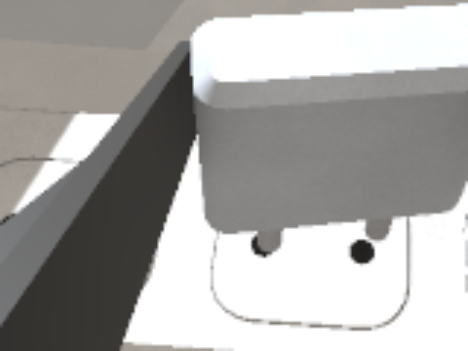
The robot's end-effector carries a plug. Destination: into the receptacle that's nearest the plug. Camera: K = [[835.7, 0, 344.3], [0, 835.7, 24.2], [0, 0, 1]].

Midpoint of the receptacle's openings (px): (313, 248)
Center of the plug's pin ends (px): (323, 236)
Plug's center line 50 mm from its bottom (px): (351, 69)
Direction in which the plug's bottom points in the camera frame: [-0.09, 0.63, 0.77]
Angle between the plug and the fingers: 60°
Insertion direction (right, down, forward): [-0.06, 0.63, 0.77]
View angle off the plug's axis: 25°
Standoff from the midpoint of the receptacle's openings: 15.3 mm
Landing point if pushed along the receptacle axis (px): (320, 271)
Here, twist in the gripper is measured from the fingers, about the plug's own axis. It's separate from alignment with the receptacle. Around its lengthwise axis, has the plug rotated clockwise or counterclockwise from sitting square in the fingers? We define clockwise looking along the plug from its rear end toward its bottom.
Counterclockwise
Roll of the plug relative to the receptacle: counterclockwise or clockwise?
Counterclockwise
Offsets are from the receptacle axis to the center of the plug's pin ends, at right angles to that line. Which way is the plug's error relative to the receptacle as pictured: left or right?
Right
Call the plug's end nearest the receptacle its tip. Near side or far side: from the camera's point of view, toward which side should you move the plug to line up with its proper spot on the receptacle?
Far side
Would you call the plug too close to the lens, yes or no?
Yes
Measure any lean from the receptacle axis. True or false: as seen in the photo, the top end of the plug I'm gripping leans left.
False
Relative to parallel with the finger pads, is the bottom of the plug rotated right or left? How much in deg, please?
Left, 3°
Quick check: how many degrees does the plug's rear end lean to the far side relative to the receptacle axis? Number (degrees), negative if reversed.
0
